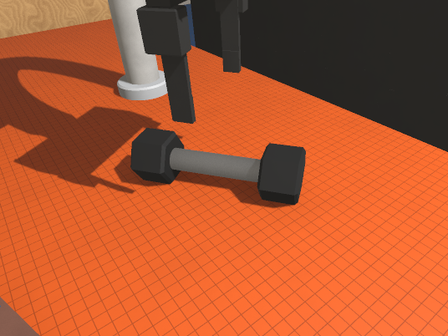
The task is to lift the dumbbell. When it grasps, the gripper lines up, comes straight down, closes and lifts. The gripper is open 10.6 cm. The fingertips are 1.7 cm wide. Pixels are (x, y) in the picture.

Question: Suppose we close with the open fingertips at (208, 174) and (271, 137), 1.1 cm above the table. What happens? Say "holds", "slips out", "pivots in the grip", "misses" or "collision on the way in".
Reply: collision on the way in
